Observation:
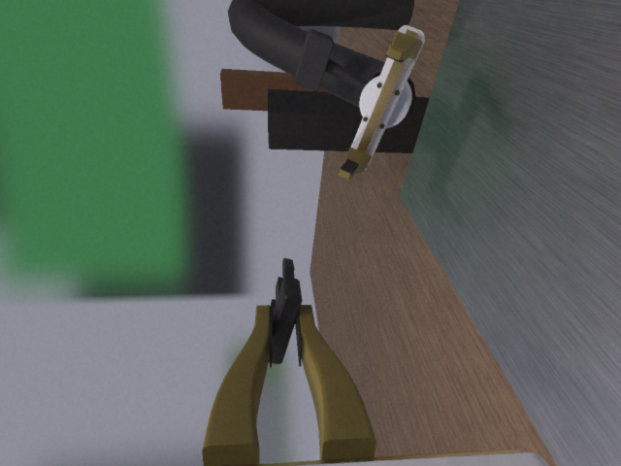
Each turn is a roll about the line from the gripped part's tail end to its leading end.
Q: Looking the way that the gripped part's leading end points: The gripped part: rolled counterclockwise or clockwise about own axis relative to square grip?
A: clockwise

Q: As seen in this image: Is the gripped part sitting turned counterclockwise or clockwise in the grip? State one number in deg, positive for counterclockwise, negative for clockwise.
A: -13.5

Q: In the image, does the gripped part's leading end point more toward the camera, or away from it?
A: away

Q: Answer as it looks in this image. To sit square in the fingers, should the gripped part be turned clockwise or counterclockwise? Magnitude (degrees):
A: counterclockwise, 13.5°
